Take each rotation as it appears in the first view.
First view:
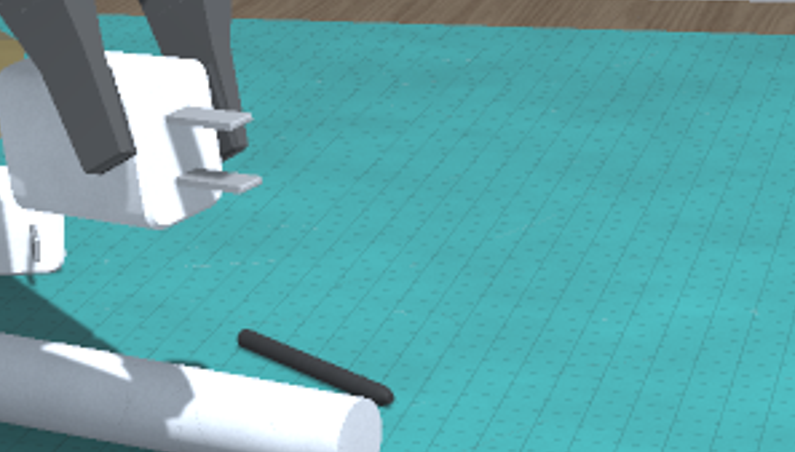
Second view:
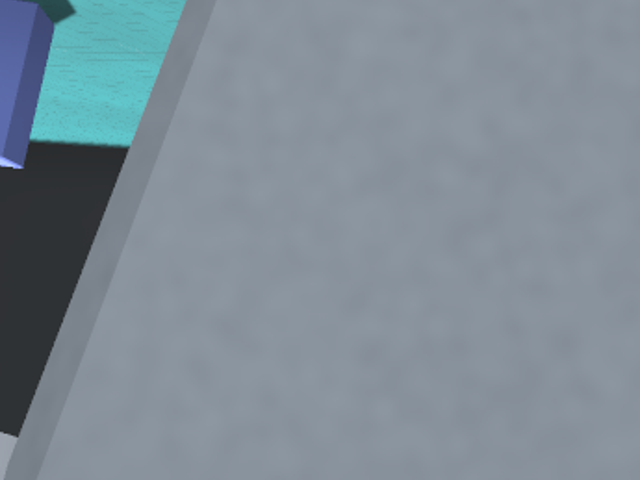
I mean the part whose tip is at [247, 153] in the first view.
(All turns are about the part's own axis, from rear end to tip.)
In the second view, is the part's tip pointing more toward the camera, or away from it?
away

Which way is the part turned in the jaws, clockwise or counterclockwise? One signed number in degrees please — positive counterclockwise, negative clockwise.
16

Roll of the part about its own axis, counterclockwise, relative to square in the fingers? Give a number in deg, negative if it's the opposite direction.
16
